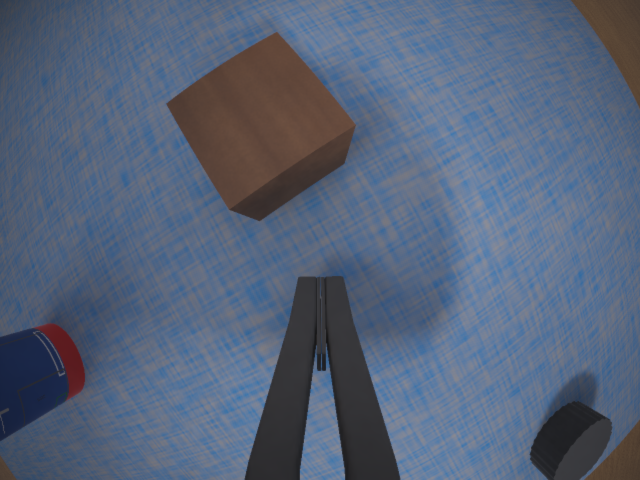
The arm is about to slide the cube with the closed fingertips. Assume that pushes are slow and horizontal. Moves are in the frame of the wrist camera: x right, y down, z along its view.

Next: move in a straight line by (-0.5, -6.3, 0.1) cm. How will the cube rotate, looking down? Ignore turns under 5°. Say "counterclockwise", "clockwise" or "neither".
counterclockwise
